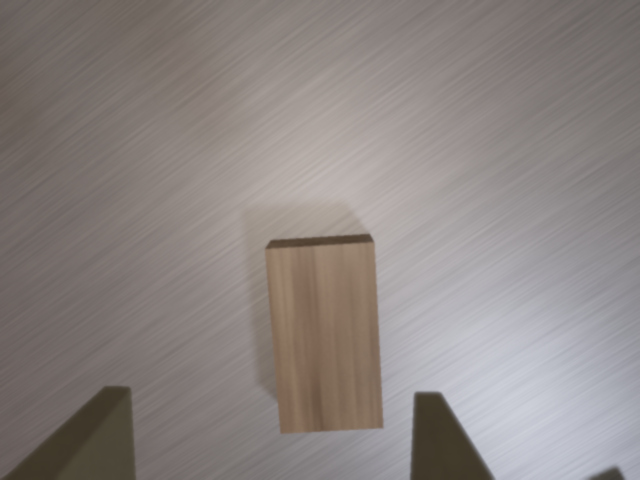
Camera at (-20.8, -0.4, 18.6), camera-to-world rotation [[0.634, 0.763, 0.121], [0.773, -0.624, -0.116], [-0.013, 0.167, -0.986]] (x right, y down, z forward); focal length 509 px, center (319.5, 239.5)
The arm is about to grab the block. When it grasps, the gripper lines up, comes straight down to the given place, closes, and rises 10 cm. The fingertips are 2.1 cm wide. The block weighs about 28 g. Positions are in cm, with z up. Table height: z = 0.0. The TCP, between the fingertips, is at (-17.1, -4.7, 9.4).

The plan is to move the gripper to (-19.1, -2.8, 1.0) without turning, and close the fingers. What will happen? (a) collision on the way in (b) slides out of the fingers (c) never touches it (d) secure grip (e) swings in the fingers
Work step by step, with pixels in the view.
Open fingertips: (225, 235) and (382, 237)
Their height above the table: 1.0 cm
Way in: clear.
The fingers overlap it by 0.9 cm from their tips.
Width at the pads: 3.7 cm
Once gripped, the pads press on it about 5° from head-on.
Weight: about 28 g
Center of mass: (325, 332), 3.1 cm horizontally from the middle of where it's gripped
The pads can hold that.
Answer: d

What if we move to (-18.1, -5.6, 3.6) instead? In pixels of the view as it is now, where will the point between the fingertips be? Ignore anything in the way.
(249, 330)
